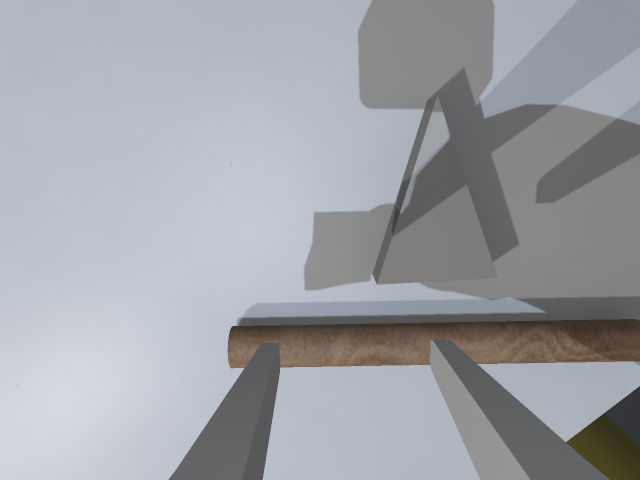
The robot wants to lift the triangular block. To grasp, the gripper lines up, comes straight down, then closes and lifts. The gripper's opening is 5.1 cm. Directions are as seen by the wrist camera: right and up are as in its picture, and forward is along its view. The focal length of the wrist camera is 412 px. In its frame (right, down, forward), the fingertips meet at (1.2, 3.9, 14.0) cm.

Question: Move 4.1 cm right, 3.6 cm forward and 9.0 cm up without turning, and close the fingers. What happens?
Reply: It's held firmly, and lifts cleanly.
